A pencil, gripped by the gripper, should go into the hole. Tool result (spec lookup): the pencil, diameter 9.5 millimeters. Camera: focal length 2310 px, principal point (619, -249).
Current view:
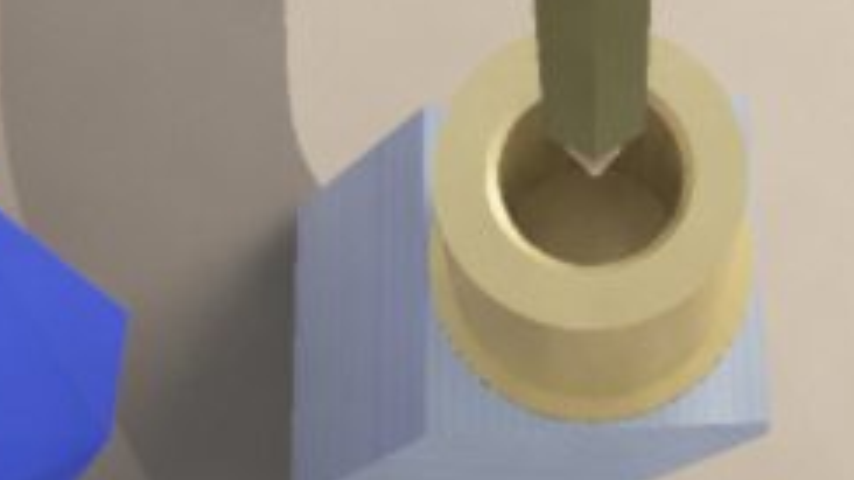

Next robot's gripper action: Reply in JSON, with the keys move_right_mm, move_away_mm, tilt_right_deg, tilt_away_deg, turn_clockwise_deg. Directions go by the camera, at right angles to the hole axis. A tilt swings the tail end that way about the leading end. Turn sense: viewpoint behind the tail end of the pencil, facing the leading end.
{"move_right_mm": -0.4, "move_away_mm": 2.2, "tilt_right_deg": 0, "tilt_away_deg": 0, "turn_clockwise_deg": 0}
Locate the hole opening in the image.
(590, 170)
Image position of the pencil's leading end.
(594, 170)
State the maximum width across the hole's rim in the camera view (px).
188
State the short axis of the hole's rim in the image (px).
181
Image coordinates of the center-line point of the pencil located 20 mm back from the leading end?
(593, 92)
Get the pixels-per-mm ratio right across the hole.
11.0
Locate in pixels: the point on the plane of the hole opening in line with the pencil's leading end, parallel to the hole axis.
(594, 193)
